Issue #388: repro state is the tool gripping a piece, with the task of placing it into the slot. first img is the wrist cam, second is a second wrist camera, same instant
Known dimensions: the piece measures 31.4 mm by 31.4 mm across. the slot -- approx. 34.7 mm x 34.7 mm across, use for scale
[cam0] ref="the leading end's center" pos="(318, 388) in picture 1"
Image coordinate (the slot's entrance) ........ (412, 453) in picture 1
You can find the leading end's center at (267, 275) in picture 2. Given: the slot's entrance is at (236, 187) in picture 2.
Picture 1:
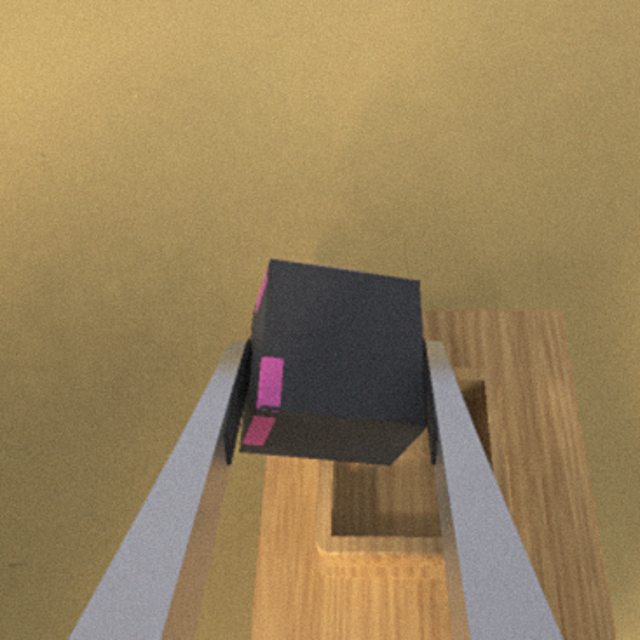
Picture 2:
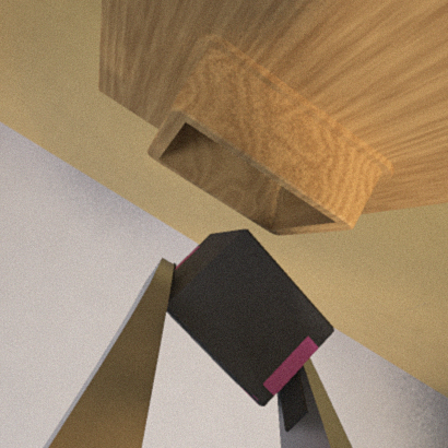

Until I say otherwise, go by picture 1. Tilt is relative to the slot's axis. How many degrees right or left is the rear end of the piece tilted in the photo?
17° right.

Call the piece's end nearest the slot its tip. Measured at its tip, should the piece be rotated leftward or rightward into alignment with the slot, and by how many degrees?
Rightward, 17°

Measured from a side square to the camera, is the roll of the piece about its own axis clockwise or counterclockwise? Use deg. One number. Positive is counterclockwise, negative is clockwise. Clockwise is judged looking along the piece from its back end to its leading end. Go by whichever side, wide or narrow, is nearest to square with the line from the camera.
25

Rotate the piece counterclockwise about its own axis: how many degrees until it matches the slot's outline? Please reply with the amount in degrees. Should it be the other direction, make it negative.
-1

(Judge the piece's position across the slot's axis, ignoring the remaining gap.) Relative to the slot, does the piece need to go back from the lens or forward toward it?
Forward toward the lens, 11.8 mm.

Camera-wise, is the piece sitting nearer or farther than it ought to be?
farther
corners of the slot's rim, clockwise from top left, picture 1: (336, 380), (484, 379), (499, 537), (330, 536)
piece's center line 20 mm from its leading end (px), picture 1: (341, 347)
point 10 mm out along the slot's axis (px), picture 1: (413, 437)
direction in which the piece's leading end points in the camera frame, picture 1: [-0.27, 0.57, 0.78]
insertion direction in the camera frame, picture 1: [0.03, 0.58, 0.81]
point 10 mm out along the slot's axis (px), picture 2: (215, 225)
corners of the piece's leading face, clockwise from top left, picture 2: (214, 233), (247, 229), (333, 326), (282, 310)
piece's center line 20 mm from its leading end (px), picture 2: (211, 332)
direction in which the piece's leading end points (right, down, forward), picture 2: [0.70, -0.69, 0.18]
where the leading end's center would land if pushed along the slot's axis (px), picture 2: (290, 234)
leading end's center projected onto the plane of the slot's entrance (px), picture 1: (322, 409)

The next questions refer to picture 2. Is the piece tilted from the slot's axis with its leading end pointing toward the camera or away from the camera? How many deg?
away, 4 deg
